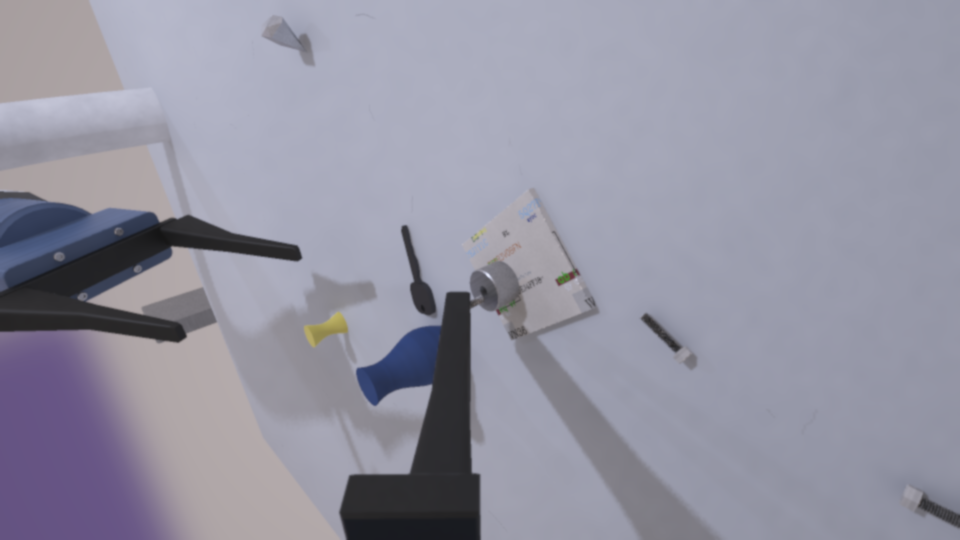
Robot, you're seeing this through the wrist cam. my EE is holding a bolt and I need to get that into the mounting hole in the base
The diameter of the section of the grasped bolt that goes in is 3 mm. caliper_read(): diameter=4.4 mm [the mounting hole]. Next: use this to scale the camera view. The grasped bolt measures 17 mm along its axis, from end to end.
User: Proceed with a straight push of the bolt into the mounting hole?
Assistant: Not yet. Swing the bolt's back end 2.5° to the far side, pivoting on its tip. Move the bolt 2 mm toward the top of the picture and 3 mm to the near side. Then slide it straight in.
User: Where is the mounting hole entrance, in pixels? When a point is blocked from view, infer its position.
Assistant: (483, 291)
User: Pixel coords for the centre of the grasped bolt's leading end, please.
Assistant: (481, 298)
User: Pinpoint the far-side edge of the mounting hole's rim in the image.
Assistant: (480, 292)
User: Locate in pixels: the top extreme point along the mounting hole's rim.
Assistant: (481, 286)
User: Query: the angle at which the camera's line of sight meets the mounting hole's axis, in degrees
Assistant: 55.8°
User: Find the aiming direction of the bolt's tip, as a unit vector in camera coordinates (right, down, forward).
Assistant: [0.72, -0.34, 0.61]
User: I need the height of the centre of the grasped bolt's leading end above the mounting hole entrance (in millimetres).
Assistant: 0 mm
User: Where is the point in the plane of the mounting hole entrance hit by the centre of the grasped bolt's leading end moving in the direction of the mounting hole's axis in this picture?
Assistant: (482, 298)
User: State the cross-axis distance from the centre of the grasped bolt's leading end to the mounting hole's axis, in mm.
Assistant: 4 mm
